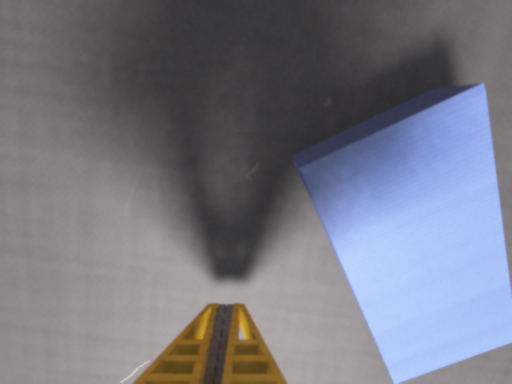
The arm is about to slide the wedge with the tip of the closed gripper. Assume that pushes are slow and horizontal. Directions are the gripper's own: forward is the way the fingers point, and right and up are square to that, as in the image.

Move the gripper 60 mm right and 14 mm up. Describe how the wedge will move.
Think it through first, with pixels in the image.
The push goes from (226, 311) to (419, 274).
In the image, it goes mostly right.
The center of mass is at (408, 231). Projected to the push's height, it's at (413, 235).
The push's line passes below the center of mass.
Pushing right, below the center of mass, turns it counterclockwise.
Answer: It slides, and turns counterclockwise by about 30° (seen from above).
